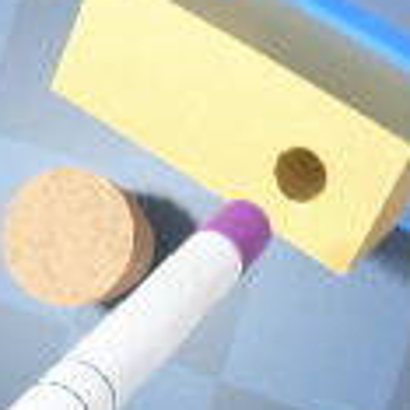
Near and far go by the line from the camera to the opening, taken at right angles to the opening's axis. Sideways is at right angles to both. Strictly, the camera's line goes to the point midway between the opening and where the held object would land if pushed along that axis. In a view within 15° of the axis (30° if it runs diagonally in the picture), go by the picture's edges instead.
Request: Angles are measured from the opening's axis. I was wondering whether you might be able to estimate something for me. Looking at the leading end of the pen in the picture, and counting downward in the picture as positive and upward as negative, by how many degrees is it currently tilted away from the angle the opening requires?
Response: -7.2°

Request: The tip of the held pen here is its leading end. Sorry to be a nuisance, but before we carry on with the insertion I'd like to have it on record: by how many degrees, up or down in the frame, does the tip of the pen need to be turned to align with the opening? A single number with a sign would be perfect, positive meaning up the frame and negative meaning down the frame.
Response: -7.2°

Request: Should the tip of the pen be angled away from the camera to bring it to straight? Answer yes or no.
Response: yes

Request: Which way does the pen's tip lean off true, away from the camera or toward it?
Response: Toward

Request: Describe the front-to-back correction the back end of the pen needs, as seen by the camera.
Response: Leaning toward the camera

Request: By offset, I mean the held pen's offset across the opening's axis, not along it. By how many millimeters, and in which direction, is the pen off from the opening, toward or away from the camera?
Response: 2 mm toward the camera

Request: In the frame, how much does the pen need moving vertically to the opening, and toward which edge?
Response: 2 mm, toward the top edge

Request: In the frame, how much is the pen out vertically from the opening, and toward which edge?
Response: 2 mm, toward the bottom edge

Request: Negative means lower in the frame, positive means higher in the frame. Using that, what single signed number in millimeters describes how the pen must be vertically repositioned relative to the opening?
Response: +2 mm
